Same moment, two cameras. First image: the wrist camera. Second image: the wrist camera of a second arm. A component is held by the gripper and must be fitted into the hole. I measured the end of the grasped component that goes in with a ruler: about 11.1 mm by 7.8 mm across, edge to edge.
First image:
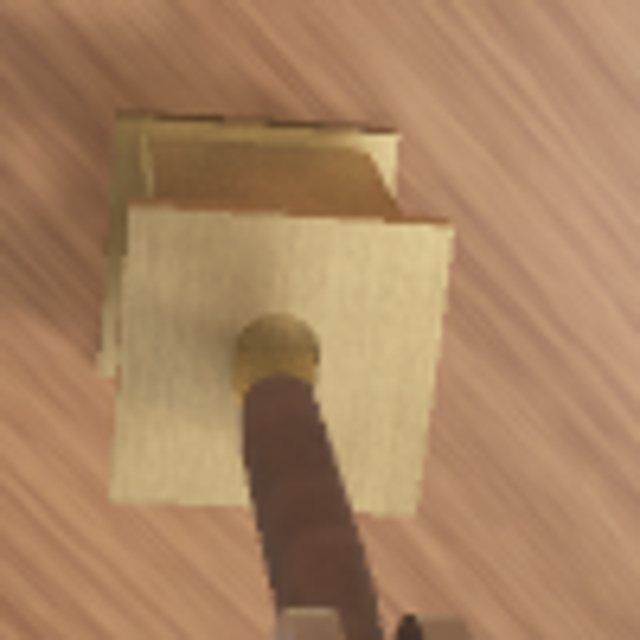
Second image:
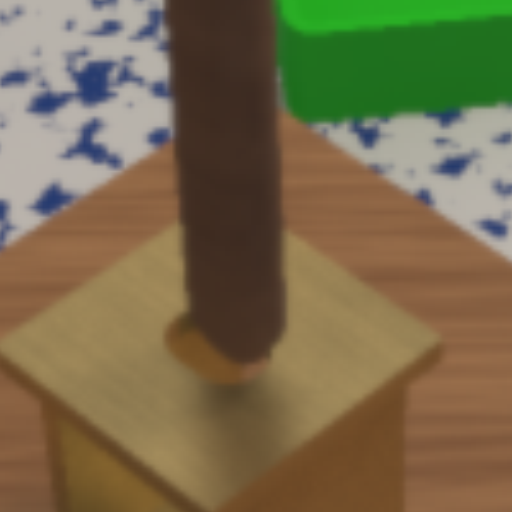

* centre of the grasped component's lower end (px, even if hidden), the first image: x=274, y=407
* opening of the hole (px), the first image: x=275, y=367
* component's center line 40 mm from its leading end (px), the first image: x=321, y=586
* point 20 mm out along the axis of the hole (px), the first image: x=297, y=445
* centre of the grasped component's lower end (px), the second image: x=238, y=343
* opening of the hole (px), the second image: x=217, y=344
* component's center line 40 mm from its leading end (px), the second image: x=220, y=39
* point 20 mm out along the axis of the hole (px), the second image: x=208, y=202
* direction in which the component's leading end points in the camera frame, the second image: [-0.02, 0.68, 0.73]
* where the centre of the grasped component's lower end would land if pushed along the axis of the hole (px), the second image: x=239, y=361
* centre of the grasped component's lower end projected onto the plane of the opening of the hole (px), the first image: x=271, y=397

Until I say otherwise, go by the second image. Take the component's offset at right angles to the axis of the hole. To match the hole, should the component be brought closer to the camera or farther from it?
Farther

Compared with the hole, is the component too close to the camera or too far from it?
Too close

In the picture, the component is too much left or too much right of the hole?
Too much right

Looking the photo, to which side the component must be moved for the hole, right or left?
Left

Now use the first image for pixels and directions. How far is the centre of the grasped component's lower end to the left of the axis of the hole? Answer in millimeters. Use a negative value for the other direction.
1.3

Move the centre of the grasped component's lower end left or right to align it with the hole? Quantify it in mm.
right, 1.3 mm
